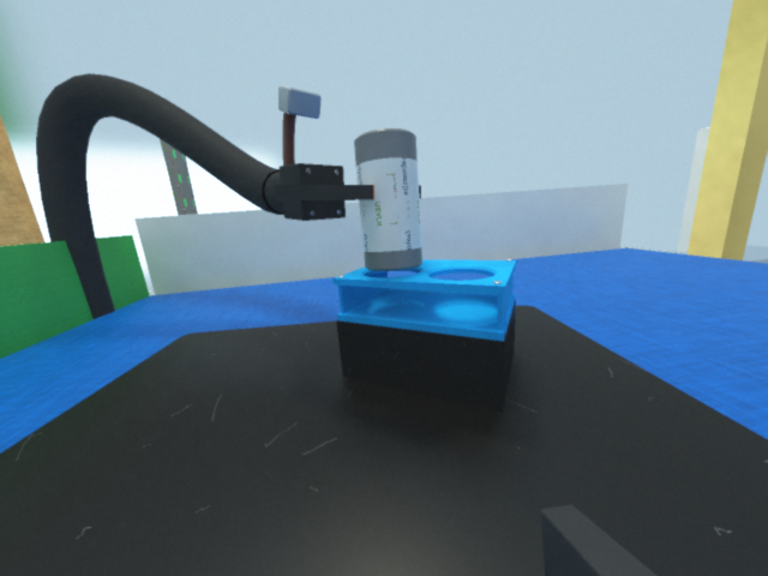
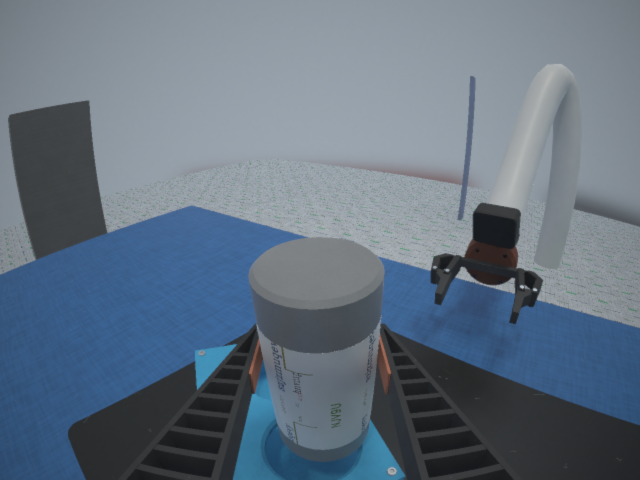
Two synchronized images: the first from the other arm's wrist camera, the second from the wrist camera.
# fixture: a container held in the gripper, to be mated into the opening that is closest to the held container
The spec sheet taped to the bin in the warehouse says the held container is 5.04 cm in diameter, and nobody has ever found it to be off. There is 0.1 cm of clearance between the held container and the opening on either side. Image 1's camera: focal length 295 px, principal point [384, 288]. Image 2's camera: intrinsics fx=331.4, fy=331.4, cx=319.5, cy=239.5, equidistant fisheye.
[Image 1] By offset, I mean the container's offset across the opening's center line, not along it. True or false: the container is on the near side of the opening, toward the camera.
True

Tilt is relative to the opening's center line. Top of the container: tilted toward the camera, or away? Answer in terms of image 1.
Away

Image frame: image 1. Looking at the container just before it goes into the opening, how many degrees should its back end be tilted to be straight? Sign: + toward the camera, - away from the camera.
+3°

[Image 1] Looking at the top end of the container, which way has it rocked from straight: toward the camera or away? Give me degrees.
Away from the camera, 3°

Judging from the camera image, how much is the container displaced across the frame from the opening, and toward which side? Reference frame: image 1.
2.0 mm toward the right

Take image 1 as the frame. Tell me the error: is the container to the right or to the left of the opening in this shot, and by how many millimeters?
To the right, 2.0 millimeters

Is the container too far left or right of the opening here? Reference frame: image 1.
right
